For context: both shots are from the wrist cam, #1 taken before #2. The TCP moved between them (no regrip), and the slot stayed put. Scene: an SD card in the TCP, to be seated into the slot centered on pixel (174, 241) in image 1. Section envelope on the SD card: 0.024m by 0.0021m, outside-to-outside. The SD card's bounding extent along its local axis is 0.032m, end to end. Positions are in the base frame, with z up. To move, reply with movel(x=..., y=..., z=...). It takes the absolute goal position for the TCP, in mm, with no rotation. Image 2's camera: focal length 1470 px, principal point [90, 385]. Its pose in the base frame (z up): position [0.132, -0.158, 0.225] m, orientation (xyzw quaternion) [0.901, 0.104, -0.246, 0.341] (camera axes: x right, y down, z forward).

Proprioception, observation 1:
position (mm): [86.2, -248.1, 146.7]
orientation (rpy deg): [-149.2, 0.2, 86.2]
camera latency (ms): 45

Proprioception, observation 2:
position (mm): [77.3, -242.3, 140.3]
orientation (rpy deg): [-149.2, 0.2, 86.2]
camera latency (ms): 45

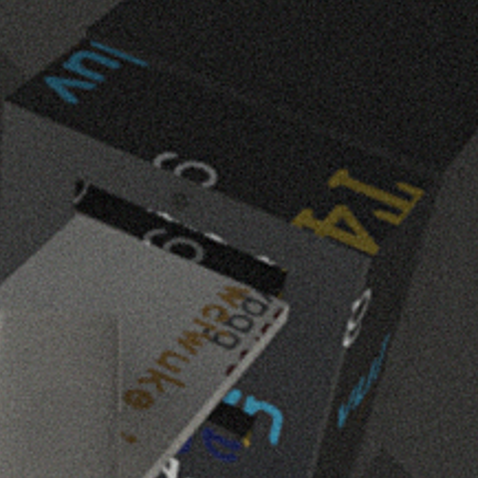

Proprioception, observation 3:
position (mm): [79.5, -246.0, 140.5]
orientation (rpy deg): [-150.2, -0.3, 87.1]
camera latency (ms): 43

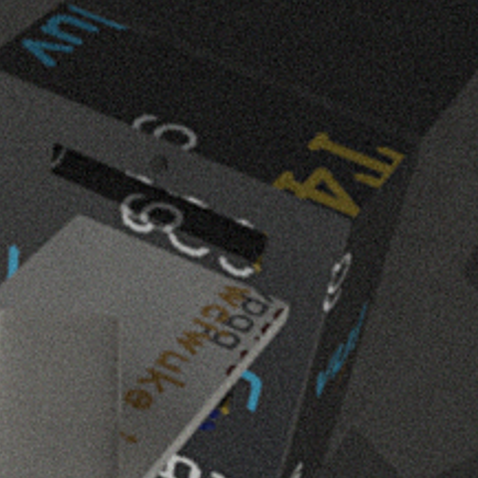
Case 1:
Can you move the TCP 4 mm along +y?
movel(x=79.5, y=-242.0, z=140.5)
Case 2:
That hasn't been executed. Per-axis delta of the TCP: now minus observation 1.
[-6.7, 2.1, -6.2]
